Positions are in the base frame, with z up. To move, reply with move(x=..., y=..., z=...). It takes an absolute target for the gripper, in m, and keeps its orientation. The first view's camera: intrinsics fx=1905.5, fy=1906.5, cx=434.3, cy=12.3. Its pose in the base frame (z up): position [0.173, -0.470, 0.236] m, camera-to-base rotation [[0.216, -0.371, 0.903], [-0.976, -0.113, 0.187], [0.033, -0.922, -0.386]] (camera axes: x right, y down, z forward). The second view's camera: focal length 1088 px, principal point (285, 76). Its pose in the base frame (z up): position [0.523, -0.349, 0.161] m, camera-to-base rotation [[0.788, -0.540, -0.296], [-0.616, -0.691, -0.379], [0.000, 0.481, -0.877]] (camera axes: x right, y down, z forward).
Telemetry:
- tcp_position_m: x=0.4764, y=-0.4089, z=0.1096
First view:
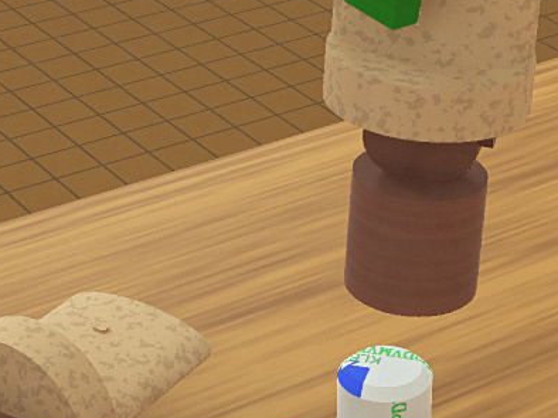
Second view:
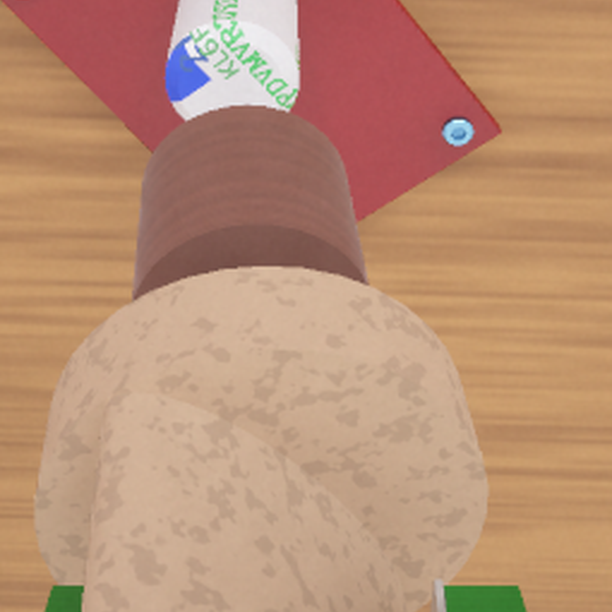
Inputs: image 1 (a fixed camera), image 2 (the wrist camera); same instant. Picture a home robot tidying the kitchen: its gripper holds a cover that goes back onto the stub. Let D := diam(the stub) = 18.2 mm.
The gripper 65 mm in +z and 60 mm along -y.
move(x=0.4764, y=-0.4689, z=0.1746)
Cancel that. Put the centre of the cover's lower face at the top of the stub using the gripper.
move(x=0.4769, y=-0.4044, z=0.0907)
